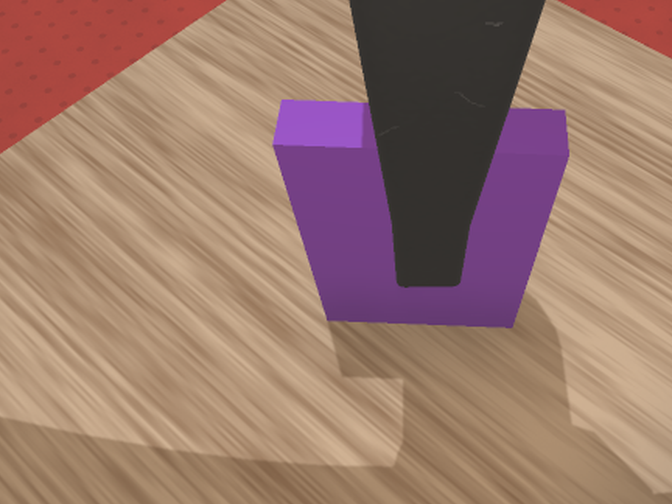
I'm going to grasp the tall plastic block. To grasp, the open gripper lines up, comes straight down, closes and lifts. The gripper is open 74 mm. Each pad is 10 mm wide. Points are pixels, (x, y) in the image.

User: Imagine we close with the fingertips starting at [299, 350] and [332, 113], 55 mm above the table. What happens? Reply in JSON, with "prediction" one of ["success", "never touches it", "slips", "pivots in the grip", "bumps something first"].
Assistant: {"prediction": "success"}
